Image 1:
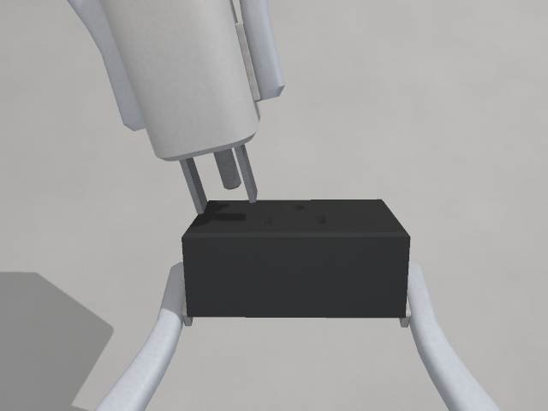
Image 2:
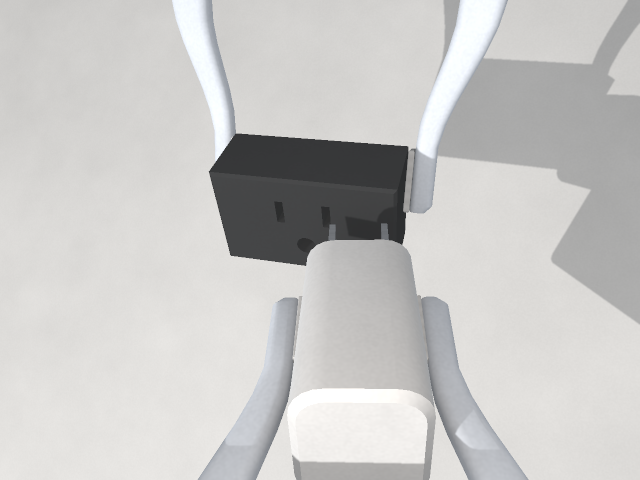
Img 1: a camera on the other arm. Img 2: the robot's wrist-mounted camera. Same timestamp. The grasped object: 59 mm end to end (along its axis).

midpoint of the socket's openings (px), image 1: (293, 213)
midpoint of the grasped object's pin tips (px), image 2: (358, 250)

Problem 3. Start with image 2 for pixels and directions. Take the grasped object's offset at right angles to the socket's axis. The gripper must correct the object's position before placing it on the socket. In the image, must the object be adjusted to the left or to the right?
To the left

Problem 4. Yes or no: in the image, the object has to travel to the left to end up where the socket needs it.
Yes

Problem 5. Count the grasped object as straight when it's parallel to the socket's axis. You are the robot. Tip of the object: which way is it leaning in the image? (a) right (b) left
b
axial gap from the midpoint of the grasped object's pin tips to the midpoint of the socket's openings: 0.45 cm
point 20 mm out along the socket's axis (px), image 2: (281, 283)
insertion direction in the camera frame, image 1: [0.02, 0.97, 0.25]
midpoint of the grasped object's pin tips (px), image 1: (230, 195)

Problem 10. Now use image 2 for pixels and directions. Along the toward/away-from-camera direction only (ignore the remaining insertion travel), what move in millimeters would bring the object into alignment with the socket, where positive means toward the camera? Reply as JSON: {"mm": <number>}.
{"mm": -3.9}

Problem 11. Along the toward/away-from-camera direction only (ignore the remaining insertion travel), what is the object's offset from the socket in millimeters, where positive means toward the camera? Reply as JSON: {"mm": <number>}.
{"mm": 3.9}
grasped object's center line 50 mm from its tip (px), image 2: (360, 408)
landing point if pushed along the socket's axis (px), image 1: (231, 212)
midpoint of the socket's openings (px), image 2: (304, 229)
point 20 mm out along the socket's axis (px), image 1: (293, 132)
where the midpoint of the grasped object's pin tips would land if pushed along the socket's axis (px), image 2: (362, 239)

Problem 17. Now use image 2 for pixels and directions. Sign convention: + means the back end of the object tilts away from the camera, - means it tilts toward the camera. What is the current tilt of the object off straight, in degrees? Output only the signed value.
-13

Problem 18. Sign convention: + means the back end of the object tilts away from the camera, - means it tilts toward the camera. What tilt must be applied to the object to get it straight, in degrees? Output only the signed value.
+13
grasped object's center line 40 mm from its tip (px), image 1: (180, 28)

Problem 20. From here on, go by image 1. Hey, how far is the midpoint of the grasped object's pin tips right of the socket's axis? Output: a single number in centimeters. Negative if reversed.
-1.56

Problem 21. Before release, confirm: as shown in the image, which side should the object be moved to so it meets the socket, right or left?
Right
